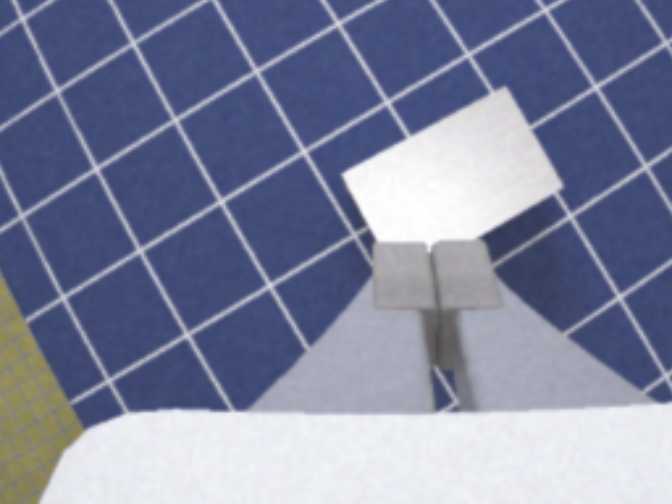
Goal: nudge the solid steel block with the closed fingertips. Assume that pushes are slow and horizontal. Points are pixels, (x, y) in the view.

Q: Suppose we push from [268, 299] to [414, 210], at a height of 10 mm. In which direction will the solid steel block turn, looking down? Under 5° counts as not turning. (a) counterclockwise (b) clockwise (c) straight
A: c
